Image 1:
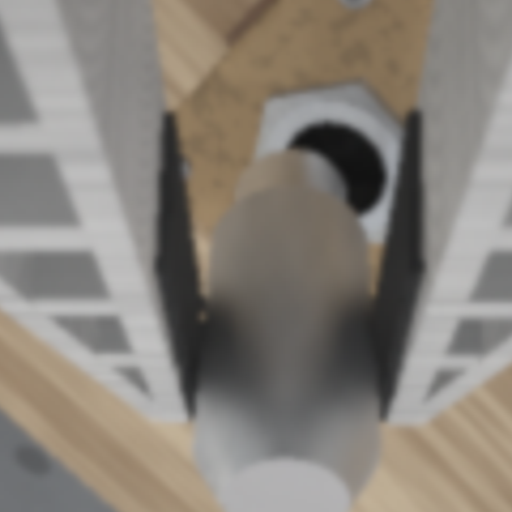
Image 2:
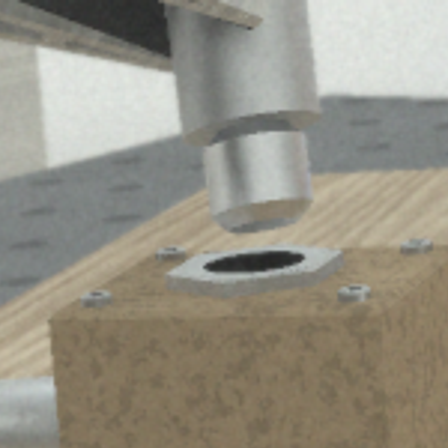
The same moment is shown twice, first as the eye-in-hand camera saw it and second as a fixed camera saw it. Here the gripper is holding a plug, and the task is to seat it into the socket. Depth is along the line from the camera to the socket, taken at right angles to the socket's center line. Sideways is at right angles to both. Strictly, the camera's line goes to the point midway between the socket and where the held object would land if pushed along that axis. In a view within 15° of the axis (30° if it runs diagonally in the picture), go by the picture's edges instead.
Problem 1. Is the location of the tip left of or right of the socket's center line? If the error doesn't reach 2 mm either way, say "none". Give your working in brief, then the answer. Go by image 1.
Tip at (289, 188), socket at (334, 171)
Gap along the axis ≈ 6.0 mm
Pushed straight in, it lands at (304, 167)
Its miss has a component of 27.7 px left
Scale that way ≈ 7.29 px/mm
Offset = 27.7 / 7.29 = 3.8 mm
Final answer: left

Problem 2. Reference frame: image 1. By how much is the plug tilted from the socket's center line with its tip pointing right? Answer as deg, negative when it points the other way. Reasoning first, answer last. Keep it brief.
Tip at (289, 188)
50 mm back along its center line: (286, 463)
If it were straight, that would be at (129, 422)
The difference has a component of 152.4 px right
At about 9.46 px/mm, that's 152.4 / 9.46 = 16.1 mm
Its back end leans asin(16.1 / 50) = 19° that way, so its tip points left
Final answer: -19

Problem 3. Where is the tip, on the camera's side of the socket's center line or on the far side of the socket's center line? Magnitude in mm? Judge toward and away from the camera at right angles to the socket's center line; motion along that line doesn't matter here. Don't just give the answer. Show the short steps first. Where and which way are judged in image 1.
Image 1: tip at (289, 188), socket at (334, 171)
Image 2: tip at (263, 225), socket at (254, 262)
Let g be the gap along the axis, d the offset away from image 1's camera, and s the offset to the right in image 1
s ≈ -3.8 mm
In image 1 it looks 5.1 mm out along the axis: 0.56 g + 0.83 d + 0.02 s = 5.1
In image 2 it looks 5.1 mm out along the axis: 0.98 g - 0.02 d + 0.19 s = 5.1
Solving: g = 6.0 mm, d = 2.2 mm
Final answer: far side, 2.2 mm

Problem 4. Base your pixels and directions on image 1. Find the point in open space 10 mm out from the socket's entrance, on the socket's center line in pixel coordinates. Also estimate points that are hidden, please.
(310, 208)

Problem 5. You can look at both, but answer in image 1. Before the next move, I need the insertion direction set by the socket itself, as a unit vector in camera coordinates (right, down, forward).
[0.38, -0.66, 0.65]

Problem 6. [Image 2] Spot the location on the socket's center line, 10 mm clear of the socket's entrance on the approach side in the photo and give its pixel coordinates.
(249, 193)

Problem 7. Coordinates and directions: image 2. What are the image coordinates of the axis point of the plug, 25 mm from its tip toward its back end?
(241, 52)

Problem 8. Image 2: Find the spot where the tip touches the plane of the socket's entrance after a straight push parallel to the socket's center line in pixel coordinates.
(266, 266)

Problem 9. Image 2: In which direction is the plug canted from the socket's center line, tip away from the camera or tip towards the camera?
towards
